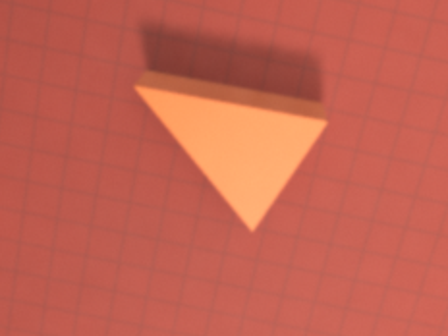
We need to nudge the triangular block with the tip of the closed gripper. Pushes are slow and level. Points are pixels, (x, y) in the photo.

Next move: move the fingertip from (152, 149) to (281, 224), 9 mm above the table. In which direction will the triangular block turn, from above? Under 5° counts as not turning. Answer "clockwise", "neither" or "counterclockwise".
counterclockwise
